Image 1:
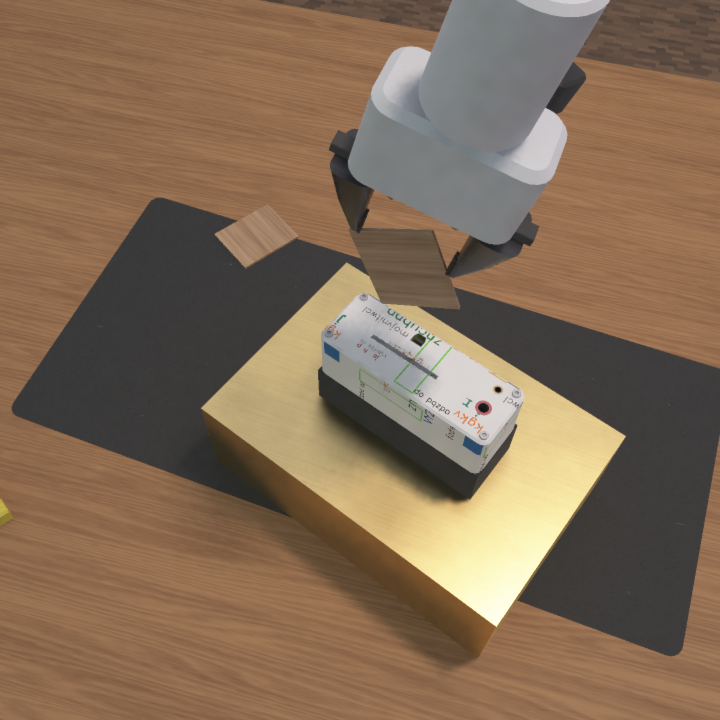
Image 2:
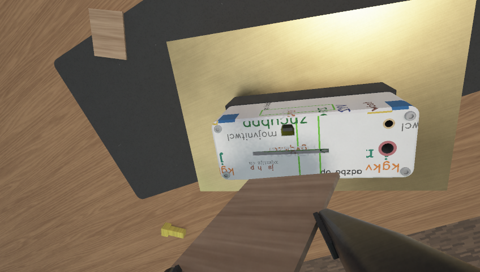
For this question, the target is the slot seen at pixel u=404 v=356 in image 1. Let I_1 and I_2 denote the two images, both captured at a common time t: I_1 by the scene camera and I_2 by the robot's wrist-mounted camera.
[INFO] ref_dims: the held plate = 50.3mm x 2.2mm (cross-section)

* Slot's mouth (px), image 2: [289, 152]
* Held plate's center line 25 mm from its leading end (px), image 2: [266, 210]
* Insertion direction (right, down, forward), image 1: [-0.02, 0.52, 0.85]
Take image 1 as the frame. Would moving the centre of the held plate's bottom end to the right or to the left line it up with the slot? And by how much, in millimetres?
6.0 mm left
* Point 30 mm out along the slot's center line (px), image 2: [287, 174]
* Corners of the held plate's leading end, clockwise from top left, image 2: [249, 178], [338, 171], [340, 176], [250, 182]
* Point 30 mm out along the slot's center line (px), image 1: [407, 329]
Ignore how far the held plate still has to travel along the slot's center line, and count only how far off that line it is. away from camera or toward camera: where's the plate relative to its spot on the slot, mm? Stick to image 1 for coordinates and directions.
away from camera, 6.1 mm
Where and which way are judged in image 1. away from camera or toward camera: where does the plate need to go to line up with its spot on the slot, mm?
toward camera, 6.1 mm
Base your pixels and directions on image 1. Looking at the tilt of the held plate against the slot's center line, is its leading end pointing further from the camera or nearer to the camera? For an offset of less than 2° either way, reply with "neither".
Nearer
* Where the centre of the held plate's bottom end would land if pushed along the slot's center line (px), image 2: [291, 141]
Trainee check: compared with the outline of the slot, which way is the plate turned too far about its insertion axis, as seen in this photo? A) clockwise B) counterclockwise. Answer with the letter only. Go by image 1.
B
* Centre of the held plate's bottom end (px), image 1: [420, 305]
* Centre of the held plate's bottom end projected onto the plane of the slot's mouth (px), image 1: [414, 349]
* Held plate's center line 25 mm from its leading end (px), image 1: [408, 275]
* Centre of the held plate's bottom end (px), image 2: [288, 177]
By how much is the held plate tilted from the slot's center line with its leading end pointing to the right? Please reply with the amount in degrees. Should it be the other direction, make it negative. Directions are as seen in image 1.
+20
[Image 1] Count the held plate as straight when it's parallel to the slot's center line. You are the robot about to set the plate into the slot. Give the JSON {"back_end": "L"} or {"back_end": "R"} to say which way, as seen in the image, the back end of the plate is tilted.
{"back_end": "L"}
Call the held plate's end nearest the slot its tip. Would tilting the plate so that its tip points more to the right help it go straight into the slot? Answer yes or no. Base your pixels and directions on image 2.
no
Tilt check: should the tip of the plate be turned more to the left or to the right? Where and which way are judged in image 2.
left
